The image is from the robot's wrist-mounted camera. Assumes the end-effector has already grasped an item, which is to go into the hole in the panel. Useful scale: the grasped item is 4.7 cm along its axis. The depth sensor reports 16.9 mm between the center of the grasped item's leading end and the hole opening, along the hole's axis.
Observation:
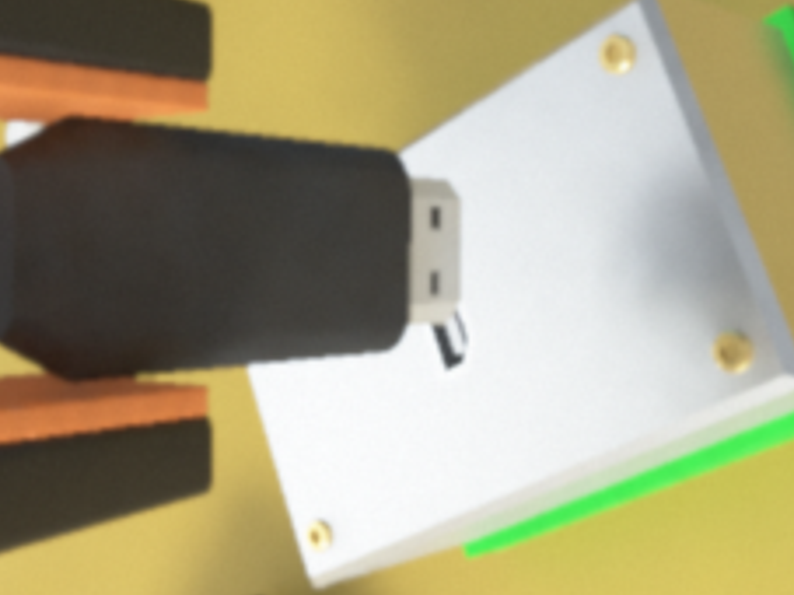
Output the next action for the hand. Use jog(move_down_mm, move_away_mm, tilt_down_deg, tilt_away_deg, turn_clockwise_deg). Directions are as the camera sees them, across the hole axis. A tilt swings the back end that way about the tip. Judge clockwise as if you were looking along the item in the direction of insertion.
jog(5.9, 15.2, 0, 1, -24)

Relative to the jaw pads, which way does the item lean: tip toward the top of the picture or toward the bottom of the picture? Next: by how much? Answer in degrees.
0 degrees
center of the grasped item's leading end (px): (445, 251)
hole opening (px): (440, 307)
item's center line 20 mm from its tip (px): (294, 250)
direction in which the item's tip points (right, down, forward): [0.54, 0.01, 0.84]
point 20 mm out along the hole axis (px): (312, 314)
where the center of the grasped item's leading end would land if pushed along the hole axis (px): (546, 250)
